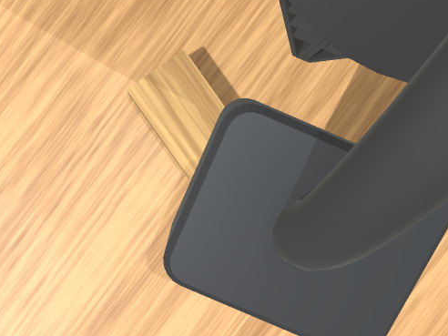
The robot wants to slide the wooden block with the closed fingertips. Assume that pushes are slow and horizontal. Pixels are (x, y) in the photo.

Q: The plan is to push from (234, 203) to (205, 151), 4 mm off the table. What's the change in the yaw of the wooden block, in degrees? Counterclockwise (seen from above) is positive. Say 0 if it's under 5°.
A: 0
